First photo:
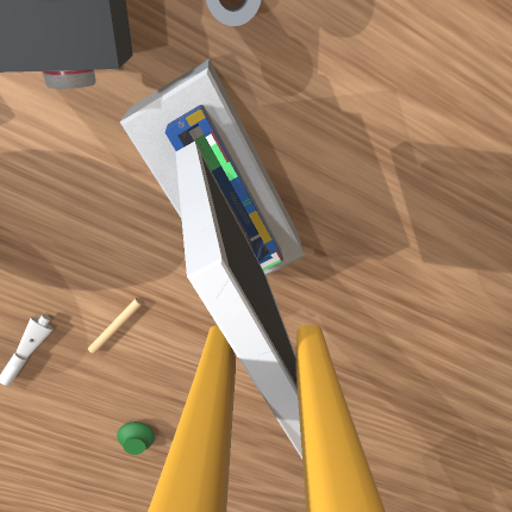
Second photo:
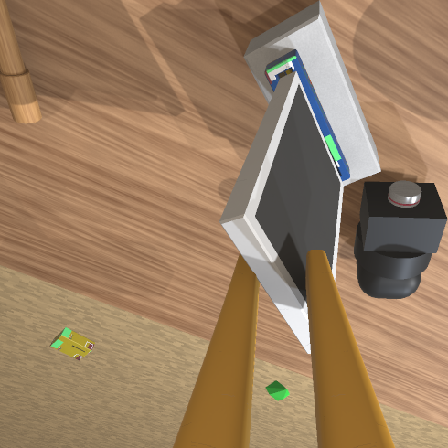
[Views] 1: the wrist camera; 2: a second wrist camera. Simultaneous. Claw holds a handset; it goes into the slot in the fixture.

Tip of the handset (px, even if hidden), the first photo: (224, 219)
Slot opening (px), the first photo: (228, 200)
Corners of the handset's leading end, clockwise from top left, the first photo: (177, 152), (194, 143), (264, 276), (250, 283)
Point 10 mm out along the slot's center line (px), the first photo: (229, 208)
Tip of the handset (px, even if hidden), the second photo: (314, 135)
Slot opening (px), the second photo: (310, 129)
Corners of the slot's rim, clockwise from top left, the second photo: (274, 76), (291, 67), (341, 175), (326, 181)
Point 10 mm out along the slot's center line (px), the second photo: (310, 137)
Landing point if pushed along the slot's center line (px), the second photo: (314, 124)
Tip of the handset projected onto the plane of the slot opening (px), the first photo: (224, 207)

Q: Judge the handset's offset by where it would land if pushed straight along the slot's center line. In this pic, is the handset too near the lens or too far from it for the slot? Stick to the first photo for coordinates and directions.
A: Too far

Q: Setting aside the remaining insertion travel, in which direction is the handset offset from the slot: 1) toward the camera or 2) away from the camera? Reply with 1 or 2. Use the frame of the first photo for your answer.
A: 2

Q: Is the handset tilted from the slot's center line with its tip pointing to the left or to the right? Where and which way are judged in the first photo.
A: Left

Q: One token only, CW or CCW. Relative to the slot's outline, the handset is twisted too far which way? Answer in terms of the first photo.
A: CW

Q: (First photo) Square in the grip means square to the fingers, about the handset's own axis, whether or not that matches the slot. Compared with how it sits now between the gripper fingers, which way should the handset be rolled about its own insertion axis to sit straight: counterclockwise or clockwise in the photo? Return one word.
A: clockwise

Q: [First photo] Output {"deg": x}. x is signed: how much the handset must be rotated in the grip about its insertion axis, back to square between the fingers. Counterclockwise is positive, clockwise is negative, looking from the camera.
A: {"deg": -25}

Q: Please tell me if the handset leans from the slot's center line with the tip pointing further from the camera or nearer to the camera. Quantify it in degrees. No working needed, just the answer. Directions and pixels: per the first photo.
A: 1 degree further

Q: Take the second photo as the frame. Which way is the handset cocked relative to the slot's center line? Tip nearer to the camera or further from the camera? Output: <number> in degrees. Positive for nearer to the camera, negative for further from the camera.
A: 1

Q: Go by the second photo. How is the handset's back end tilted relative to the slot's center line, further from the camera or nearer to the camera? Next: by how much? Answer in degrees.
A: 1 degree further
